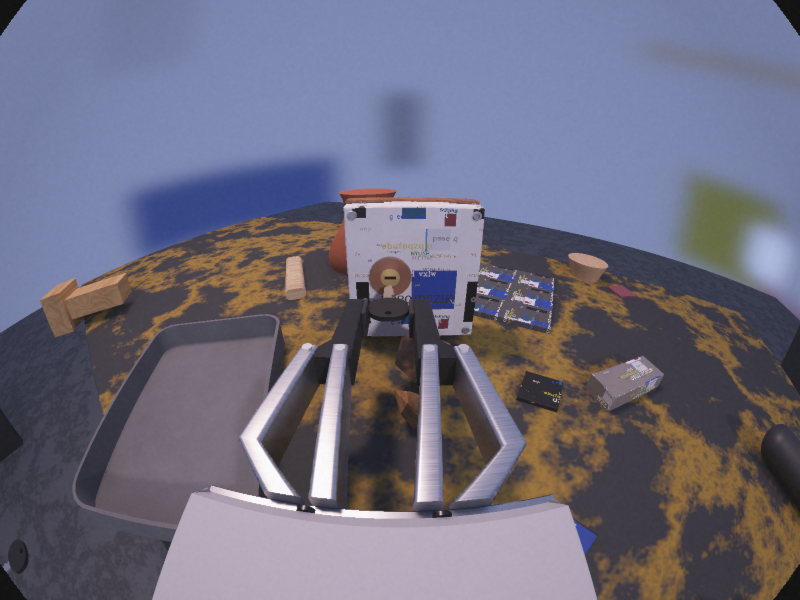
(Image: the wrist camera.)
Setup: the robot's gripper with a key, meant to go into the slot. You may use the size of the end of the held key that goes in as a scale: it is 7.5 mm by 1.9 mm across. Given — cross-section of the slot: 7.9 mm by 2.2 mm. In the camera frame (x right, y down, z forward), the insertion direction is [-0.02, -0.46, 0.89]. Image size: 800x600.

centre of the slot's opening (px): [390, 277]
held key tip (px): [390, 286]

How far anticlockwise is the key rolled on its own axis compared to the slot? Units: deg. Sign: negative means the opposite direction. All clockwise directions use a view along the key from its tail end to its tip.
0

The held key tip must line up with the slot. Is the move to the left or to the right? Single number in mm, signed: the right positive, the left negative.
-0.1

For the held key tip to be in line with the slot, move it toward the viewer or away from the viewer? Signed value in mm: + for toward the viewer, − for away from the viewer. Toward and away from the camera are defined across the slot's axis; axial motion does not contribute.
2.9

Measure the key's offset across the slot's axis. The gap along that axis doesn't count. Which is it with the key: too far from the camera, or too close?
Too far from the camera, 2.9 mm.
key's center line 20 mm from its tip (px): [389, 300]
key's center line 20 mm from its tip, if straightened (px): [389, 300]

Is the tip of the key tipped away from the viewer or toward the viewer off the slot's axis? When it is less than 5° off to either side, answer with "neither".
neither
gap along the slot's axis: 9.0 mm
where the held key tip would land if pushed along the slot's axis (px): [390, 281]

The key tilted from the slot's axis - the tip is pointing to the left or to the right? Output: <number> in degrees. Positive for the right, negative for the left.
1
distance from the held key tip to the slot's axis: 2.9 mm
